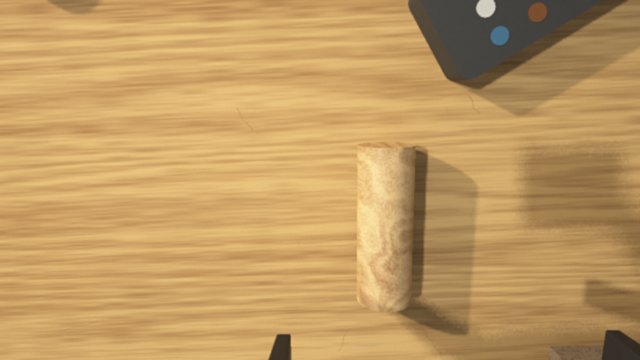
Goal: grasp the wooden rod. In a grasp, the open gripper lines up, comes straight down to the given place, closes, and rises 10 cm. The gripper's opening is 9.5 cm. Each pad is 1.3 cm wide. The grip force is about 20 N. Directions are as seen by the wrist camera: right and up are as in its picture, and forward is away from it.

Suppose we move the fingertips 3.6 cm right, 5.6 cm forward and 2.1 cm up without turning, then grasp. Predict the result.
A finger hits the wooden rod on the way in.
